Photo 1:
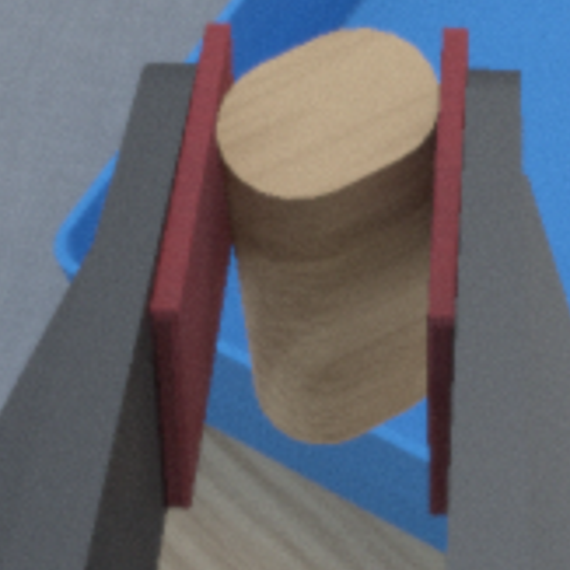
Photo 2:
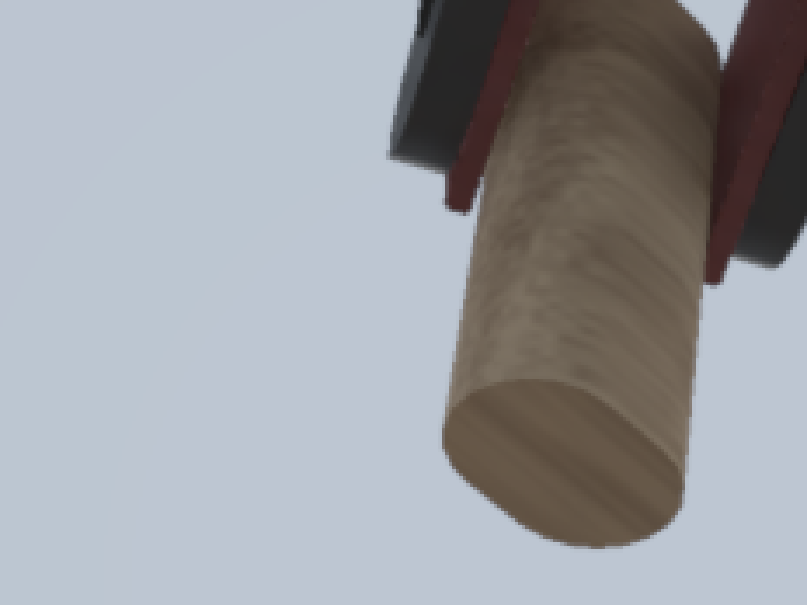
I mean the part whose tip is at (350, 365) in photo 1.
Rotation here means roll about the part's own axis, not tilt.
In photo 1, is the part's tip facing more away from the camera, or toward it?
Away

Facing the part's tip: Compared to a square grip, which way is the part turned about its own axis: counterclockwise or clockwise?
Clockwise
